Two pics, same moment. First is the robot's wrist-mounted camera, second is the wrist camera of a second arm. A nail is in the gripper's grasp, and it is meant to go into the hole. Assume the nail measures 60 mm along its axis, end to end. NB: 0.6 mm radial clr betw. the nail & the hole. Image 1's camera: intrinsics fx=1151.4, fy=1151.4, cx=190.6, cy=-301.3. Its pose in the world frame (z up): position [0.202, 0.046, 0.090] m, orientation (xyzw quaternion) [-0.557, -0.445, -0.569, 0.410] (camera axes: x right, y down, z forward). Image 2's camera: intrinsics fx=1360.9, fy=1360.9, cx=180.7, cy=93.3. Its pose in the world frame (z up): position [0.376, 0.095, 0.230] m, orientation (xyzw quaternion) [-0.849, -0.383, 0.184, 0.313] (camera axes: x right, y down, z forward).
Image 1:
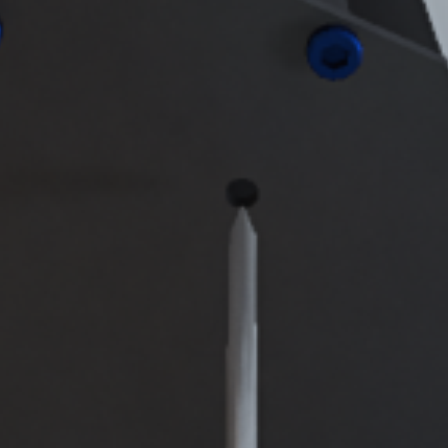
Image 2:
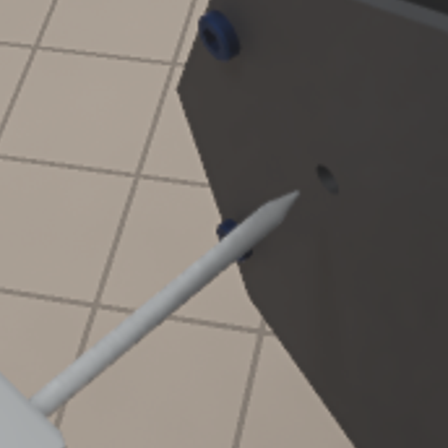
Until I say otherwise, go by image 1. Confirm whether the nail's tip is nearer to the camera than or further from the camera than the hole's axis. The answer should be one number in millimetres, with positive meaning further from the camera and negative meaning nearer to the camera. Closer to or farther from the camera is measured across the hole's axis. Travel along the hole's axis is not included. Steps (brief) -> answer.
Image 1: tip at (242, 208), hole at (242, 193)
Image 2: tip at (298, 192), hole at (327, 179)
Let g be the gap along the axis, d the offset away from image 1's camera, and s the offset to the right in image 1
s ≈ 0.0 mm
In image 1 it looks 1.6 mm out along the axis: 0.57 g + 0.82 d = 1.6
In image 2 it looks 3.8 mm out along the axis: 0.91 g - 0.24 d - 0.33 s = 3.8
Solving: g = 4.0 mm, d = -0.8 mm
Answer: -0.8
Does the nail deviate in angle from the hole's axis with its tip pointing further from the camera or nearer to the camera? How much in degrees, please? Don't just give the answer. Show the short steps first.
Tip at (242, 208)
30 mm back along its center line: (242, 435)
If it were straight, that would be at (248, 405)
The difference has a component of 32.4 px further from the camera
At about 8.85 px/mm, that's 32.4 / 8.85 = 3.7 mm
Its rear end leans asin(3.7 / 30) = 7° that way, so its tip points nearer to the camera
Answer: nearer, 7°
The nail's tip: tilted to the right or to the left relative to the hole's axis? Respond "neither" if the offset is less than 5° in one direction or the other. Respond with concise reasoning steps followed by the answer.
Tip at (242, 208)
30 mm back along its center line: (242, 435)
If it were straight, that would be at (248, 405)
The difference has a component of 7.1 px to the left
At about 10.35 px/mm, that's 7.1 / 10.35 = 0.7 mm
Its rear end leans asin(0.7 / 30) = 1° that way, so its tip points to the right
Answer: neither
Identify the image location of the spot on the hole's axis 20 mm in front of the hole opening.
(245, 308)
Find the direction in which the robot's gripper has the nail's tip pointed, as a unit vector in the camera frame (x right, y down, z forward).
[0.04, -0.32, 0.95]
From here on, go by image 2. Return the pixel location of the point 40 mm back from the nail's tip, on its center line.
(48, 400)
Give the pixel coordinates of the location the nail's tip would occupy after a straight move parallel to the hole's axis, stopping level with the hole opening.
(323, 176)
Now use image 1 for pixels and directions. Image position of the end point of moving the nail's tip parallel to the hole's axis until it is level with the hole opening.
(241, 188)
